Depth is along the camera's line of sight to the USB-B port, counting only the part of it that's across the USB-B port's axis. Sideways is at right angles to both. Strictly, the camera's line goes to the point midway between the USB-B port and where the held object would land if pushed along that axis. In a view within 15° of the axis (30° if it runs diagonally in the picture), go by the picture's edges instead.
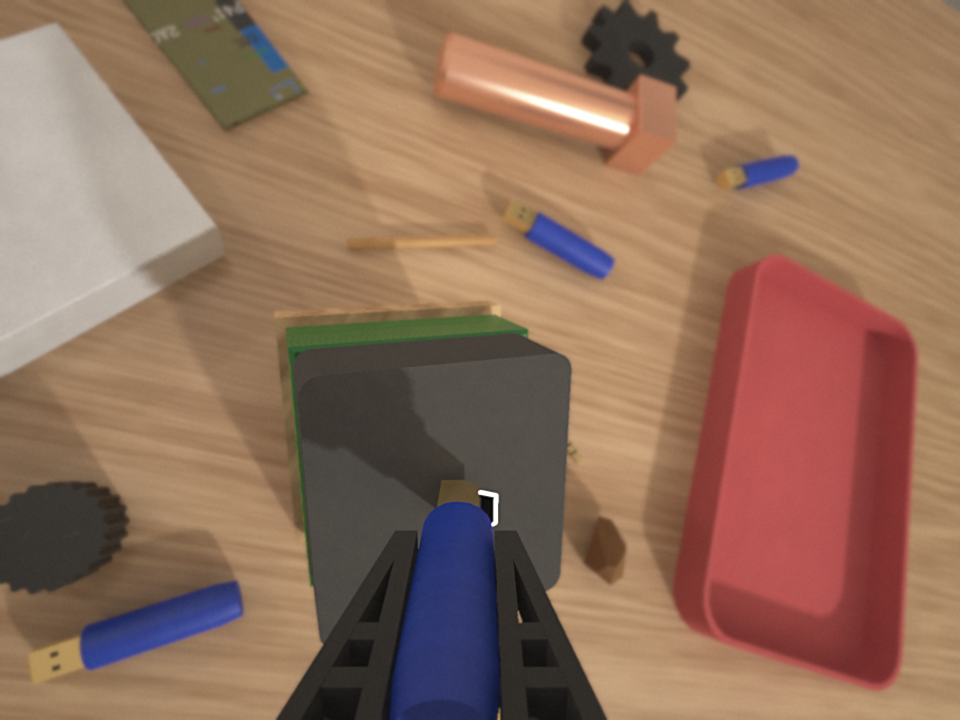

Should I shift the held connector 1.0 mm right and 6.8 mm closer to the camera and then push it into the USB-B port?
No. That move goes the wrong way. Tilt the held connector's rear end 17° right and 13° farther from the camera, pivoting on its tip. Move the held connector 1.0 mm right and 6.8 mm farther from the camera. Then slide it straight in.

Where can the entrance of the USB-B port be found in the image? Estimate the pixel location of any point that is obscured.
(476, 512)

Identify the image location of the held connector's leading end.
(460, 498)

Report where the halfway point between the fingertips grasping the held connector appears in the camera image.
(456, 544)

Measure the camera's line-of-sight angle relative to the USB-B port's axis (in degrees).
37°

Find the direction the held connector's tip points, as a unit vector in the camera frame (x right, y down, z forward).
[0.00, -0.22, 0.97]

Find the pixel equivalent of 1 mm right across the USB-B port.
4.9

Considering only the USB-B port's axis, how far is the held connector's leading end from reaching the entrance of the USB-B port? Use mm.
2.2 mm

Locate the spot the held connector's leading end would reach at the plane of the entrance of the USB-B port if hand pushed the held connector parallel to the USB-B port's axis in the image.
(456, 493)

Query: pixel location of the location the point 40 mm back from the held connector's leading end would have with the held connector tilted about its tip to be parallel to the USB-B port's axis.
(563, 649)
